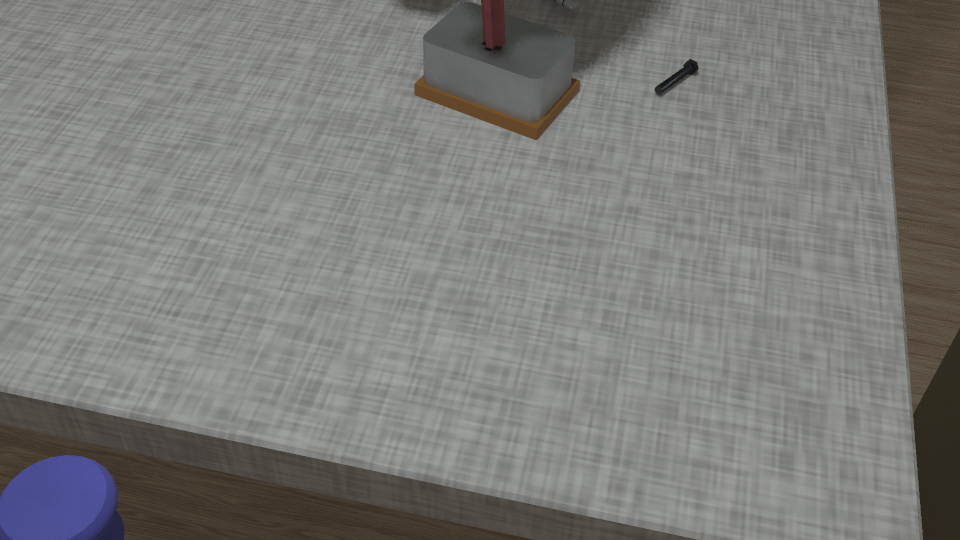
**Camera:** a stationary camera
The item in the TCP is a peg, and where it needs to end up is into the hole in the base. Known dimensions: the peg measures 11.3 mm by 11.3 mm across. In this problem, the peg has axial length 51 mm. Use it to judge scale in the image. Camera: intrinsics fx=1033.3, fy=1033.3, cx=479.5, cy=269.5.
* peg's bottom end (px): (494,42)
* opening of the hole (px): (492,45)
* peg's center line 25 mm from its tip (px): (492,2)
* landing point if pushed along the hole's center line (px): (494,45)
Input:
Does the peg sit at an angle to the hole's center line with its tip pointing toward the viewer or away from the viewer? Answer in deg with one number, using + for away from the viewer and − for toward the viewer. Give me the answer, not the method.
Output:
+2
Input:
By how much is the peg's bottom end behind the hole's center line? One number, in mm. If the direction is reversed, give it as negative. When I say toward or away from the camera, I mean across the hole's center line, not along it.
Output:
+0.3
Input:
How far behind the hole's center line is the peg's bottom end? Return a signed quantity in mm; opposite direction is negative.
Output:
+0.3
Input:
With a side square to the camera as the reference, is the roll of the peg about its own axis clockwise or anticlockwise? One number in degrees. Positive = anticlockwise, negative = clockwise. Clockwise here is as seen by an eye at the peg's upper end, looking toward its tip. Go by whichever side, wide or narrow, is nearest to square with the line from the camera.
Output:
-30
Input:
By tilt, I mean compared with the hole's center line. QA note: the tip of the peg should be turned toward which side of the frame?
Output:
Left
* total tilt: 5°
